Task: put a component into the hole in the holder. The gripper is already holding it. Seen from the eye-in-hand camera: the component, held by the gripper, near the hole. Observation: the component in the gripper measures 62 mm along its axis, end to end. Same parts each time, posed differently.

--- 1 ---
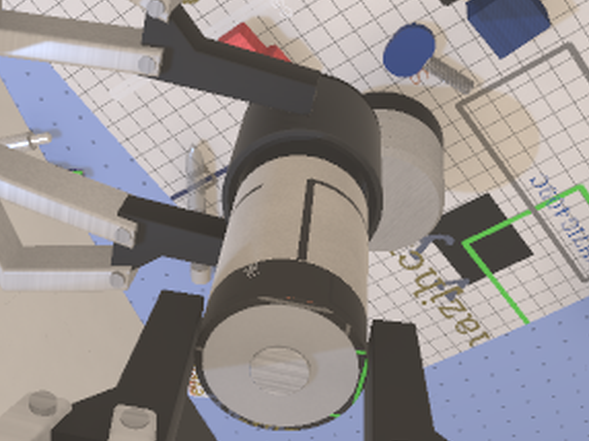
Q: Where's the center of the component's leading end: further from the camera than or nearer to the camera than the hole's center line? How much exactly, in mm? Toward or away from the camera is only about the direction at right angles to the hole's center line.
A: 0 mm
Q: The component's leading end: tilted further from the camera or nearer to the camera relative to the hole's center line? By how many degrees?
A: 0°
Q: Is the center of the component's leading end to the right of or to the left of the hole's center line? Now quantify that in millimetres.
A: 0 mm
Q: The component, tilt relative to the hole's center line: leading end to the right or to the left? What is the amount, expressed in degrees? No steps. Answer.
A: 0°
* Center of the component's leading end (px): [300, 215]
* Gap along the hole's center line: 6 mm

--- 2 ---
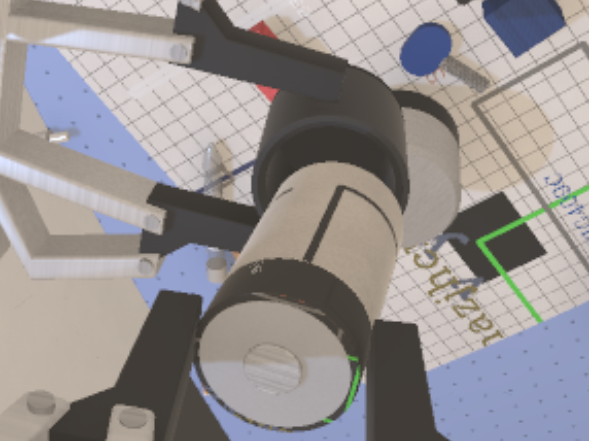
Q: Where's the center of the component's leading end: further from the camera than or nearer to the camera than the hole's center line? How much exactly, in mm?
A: Further, 2 mm
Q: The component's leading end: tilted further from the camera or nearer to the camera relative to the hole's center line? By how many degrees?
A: 0°
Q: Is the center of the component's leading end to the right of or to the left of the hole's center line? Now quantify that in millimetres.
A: Right, 2 mm
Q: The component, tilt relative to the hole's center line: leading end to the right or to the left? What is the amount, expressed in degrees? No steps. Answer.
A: Right, 9°
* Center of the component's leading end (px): [337, 222]
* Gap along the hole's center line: 13 mm

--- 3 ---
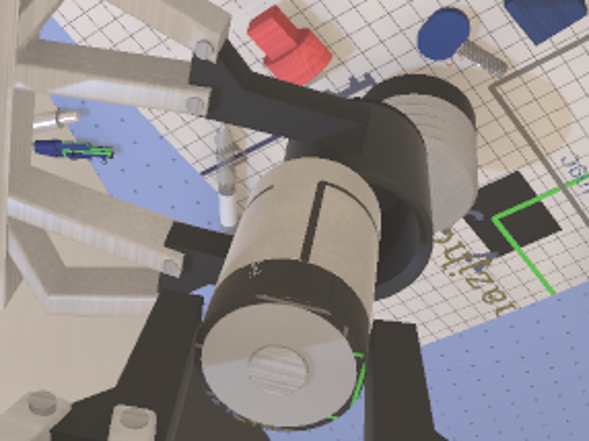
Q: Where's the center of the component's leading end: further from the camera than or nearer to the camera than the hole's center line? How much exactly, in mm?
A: Nearer, 8 mm
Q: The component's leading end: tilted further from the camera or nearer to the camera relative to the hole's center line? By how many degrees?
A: Further, 5°
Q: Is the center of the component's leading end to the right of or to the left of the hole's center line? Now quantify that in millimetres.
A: Left, 10 mm
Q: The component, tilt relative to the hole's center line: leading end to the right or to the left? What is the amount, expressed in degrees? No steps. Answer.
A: Right, 3°
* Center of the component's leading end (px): [313, 217]
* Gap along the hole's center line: 2 mm

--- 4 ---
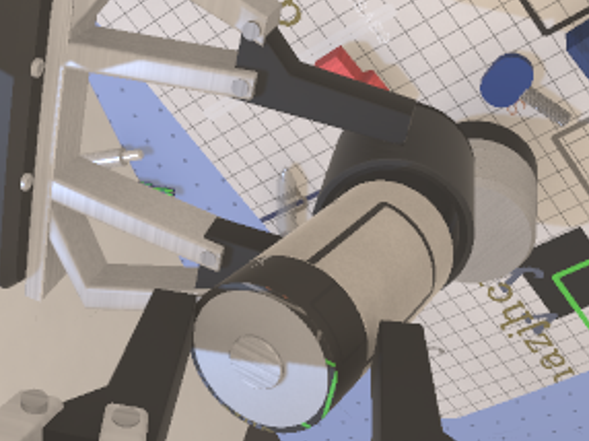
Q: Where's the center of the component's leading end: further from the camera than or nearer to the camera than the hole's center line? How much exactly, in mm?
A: 0 mm
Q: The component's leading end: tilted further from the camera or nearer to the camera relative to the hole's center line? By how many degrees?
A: Further, 2°
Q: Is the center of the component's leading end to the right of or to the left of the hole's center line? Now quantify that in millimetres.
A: 0 mm
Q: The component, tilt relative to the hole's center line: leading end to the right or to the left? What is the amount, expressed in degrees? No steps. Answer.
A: Right, 19°
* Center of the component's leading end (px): [389, 244]
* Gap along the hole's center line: 5 mm

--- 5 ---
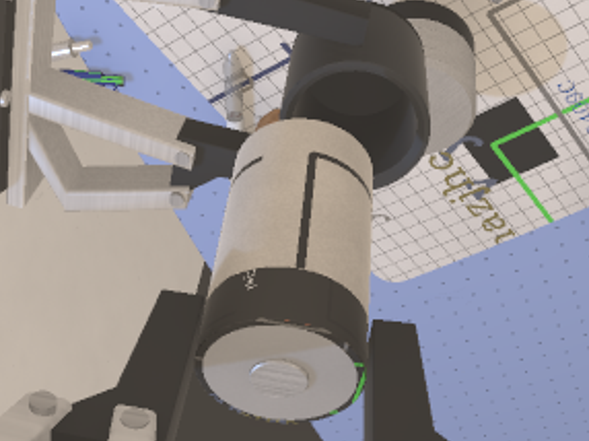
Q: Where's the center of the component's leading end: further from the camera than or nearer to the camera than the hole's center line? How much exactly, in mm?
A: Nearer, 4 mm
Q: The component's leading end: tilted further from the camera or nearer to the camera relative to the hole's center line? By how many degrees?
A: Nearer, 7°
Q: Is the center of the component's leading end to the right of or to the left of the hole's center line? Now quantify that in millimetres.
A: Left, 12 mm
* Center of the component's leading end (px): [303, 172]
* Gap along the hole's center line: 29 mm

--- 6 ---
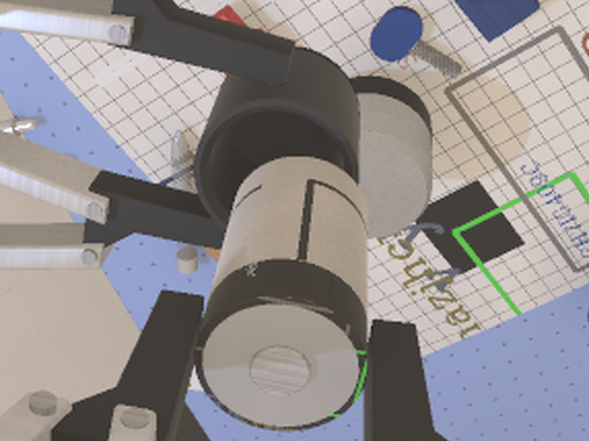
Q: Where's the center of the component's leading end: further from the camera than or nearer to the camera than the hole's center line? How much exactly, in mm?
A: Further, 8 mm
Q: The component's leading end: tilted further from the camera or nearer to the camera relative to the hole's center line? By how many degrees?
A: 0°
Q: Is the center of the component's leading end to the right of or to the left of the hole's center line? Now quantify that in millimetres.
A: Right, 7 mm
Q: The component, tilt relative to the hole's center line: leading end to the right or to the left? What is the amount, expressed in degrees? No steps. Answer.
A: 0°
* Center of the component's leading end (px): [300, 216]
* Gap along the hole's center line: 3 mm

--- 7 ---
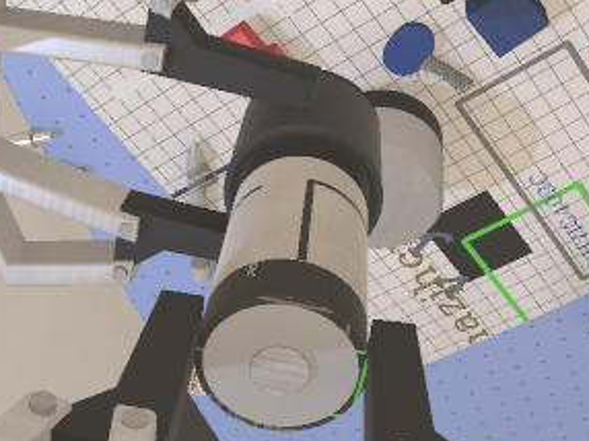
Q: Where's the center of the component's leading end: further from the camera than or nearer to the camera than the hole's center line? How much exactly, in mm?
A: 0 mm
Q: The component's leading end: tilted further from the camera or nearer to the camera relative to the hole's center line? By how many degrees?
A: 0°
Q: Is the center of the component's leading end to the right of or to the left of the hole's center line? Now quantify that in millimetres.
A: 0 mm
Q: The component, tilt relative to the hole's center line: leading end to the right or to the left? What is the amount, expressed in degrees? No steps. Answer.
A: 0°
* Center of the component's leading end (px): [300, 216]
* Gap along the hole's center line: 10 mm

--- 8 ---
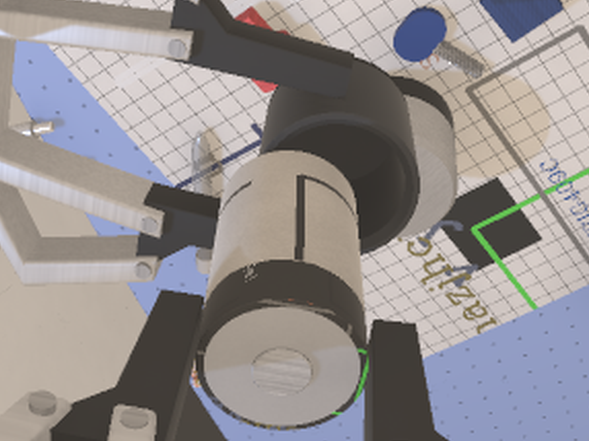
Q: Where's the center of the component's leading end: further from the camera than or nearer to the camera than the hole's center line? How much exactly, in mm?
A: Further, 5 mm
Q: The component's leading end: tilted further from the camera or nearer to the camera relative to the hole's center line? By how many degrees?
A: Nearer, 1°
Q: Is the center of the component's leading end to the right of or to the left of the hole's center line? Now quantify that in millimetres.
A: Left, 12 mm
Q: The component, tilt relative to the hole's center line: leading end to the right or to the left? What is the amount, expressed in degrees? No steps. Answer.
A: Left, 2°
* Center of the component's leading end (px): [288, 209]
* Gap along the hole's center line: 3 mm
